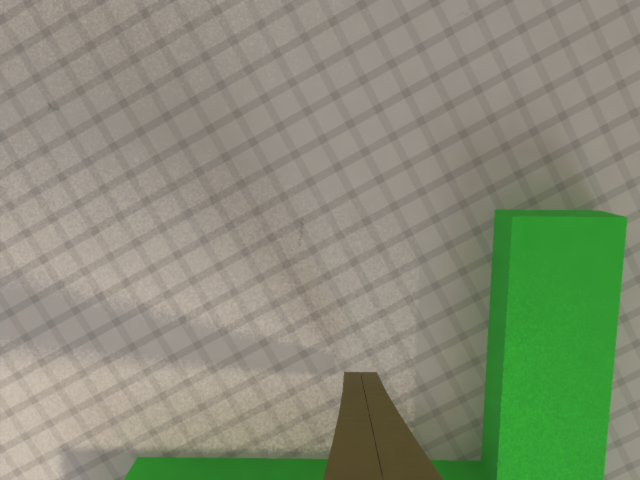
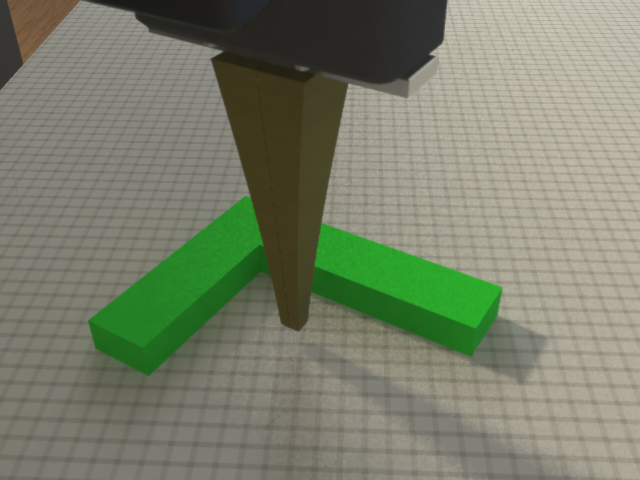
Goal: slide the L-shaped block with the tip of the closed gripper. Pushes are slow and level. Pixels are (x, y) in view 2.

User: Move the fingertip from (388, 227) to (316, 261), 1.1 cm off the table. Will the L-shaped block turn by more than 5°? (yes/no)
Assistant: no
